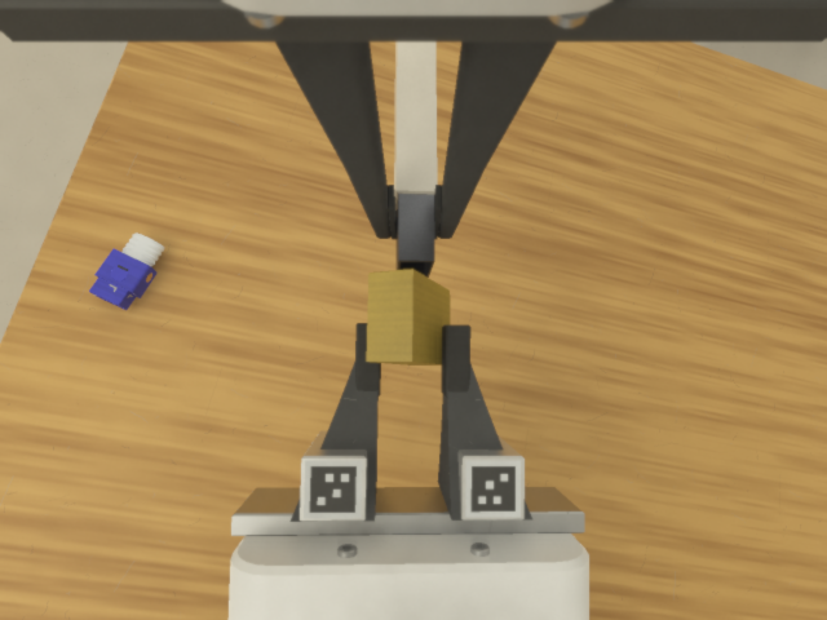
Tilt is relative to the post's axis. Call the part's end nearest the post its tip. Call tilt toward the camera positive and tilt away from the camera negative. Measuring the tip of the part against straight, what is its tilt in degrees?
+2.1°
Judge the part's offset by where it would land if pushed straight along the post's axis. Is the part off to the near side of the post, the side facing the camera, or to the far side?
near
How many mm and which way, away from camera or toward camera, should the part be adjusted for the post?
3 mm away from the camera.
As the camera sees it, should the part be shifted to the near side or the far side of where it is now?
the far side
